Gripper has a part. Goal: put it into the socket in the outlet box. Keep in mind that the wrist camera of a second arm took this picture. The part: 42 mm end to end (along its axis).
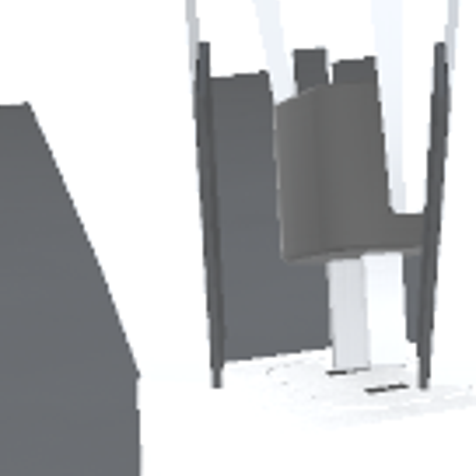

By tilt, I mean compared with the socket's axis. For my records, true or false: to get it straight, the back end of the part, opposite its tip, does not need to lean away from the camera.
True
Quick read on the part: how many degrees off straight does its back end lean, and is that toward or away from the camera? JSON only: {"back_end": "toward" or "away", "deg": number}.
{"back_end": "away", "deg": 14}
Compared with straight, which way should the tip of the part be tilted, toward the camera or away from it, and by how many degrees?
Away from the camera, 14°
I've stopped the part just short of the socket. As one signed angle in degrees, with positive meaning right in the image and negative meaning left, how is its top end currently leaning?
-3°
